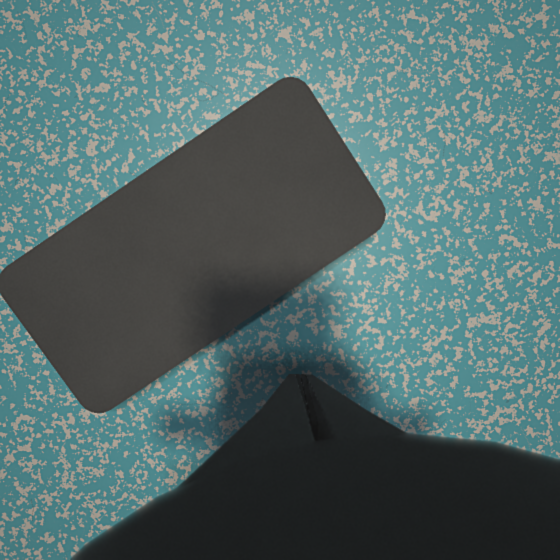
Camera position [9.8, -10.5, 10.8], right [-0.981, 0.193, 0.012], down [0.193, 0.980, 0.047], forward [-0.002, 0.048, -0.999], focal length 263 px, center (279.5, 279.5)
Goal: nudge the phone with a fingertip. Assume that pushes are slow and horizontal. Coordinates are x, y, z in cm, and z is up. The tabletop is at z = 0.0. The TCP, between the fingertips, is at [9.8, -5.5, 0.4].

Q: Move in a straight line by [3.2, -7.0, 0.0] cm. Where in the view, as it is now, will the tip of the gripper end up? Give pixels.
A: [185, 235]

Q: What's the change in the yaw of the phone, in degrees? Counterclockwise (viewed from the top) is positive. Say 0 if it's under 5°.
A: 0
